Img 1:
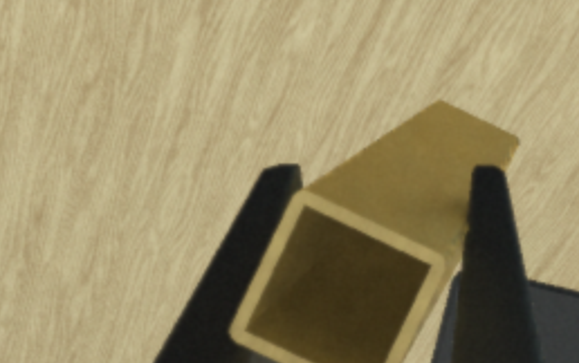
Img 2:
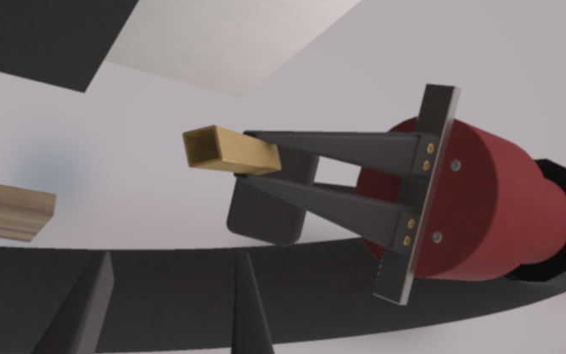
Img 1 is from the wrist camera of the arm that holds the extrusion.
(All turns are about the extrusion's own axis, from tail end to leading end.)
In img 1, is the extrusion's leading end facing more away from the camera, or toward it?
Away
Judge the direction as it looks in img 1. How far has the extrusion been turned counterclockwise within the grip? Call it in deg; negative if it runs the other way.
-25
